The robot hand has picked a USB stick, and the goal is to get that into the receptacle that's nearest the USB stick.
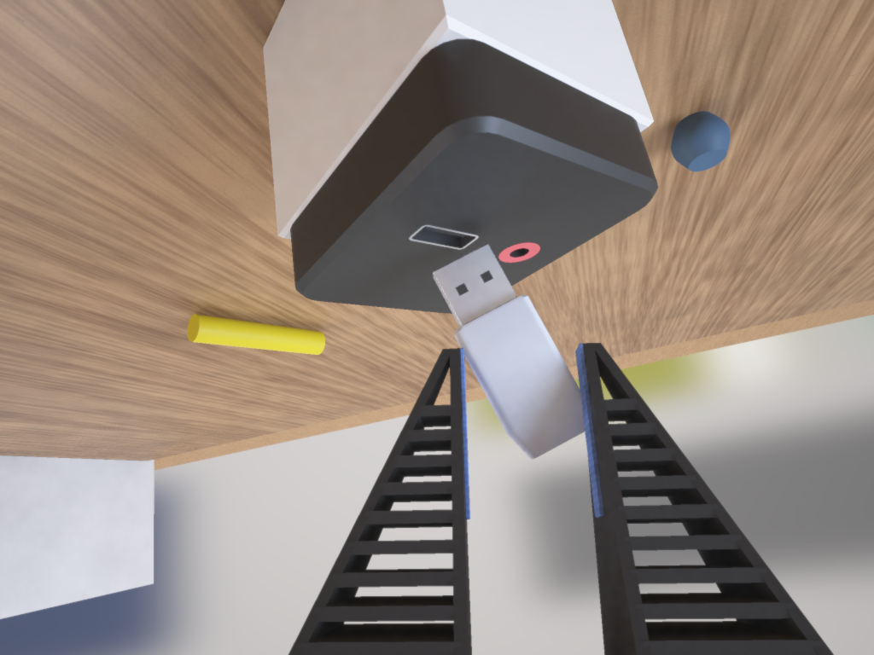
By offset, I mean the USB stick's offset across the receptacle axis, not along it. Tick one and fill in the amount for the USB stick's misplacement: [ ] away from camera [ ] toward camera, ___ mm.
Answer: Away from camera, 2 mm
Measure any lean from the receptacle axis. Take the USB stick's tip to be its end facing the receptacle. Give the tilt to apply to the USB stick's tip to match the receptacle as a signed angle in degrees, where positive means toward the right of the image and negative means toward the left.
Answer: +17°
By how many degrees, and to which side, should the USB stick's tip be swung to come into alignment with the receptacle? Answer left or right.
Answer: 17 degrees, right
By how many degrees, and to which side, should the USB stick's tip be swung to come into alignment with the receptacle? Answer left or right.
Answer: 17 degrees, right
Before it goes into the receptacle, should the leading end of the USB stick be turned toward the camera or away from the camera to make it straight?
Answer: away
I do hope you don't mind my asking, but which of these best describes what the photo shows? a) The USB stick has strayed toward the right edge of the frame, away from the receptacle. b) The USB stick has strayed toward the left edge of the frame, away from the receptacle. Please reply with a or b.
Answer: a
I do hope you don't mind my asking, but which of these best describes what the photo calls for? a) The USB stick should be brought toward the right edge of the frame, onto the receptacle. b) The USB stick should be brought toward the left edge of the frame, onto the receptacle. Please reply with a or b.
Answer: b
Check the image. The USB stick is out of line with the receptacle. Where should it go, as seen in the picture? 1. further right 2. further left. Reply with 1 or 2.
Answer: 2
